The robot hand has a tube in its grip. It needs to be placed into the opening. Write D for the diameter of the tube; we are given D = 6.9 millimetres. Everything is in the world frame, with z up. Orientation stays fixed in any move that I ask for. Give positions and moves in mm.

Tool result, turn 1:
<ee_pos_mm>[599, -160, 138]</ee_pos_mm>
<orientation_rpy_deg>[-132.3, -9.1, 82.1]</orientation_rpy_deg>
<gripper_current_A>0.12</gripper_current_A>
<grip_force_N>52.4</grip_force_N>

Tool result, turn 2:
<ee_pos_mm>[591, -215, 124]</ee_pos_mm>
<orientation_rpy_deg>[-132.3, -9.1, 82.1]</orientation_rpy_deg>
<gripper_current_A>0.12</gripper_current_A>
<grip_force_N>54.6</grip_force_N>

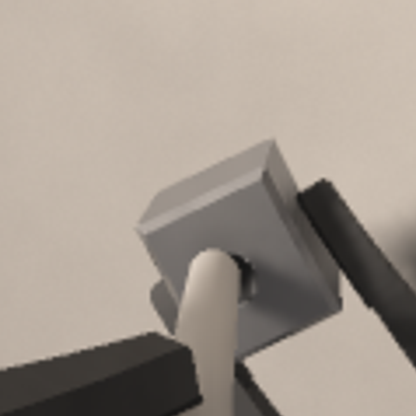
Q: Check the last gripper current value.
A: 0.12 A
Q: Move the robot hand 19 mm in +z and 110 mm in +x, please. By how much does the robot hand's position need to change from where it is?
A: [110, 0, 19]
